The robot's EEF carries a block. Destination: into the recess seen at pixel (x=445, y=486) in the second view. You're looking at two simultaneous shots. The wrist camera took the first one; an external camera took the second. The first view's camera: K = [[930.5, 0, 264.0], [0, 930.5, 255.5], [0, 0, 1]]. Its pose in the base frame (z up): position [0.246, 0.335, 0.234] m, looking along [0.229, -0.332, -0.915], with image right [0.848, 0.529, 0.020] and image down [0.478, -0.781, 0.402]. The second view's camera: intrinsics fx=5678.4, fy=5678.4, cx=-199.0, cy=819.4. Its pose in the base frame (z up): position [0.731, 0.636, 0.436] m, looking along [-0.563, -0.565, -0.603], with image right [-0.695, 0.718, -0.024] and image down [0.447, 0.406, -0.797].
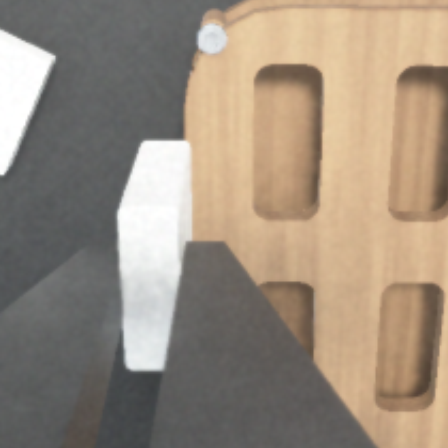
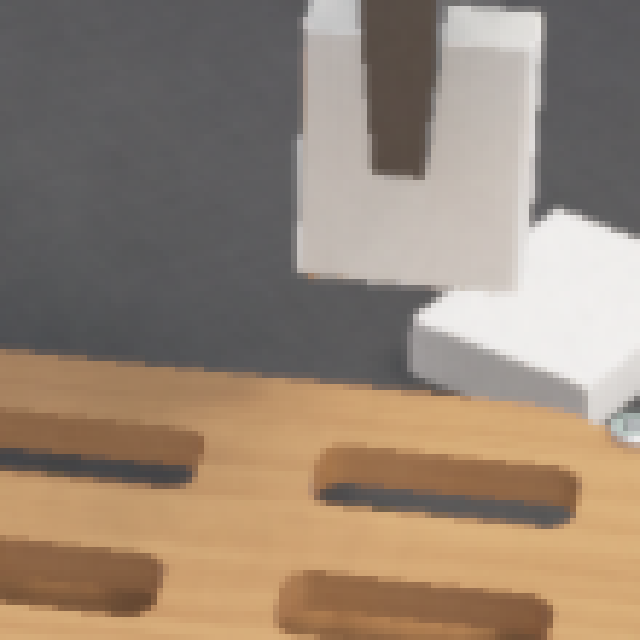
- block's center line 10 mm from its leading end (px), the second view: x=415, y=194
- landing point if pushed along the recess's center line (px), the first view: x=173, y=182
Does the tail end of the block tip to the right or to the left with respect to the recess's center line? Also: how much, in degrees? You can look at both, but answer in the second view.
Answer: 0 degrees
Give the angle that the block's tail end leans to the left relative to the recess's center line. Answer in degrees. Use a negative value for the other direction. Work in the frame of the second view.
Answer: 0
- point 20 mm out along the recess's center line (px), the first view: x=292, y=178
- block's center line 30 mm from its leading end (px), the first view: x=152, y=282
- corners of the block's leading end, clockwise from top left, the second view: x=306, y=237, x=528, y=258, x=519, y=296, x=294, y=274
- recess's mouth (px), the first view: x=287, y=145
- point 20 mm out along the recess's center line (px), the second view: x=452, y=343
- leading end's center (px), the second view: x=411, y=266
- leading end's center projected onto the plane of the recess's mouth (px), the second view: x=406, y=379
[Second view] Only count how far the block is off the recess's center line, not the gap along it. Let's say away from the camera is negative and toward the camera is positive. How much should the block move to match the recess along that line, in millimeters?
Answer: +23.1 mm
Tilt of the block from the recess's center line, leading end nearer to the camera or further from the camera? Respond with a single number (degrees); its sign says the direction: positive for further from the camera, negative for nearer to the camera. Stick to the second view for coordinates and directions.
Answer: 0
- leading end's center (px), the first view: x=167, y=211
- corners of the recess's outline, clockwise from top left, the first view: x=253, y=64, x=325, y=64, x=319, y=221, x=252, y=220
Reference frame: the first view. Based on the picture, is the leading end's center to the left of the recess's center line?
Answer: yes
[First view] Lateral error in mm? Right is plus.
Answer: -22.0 mm
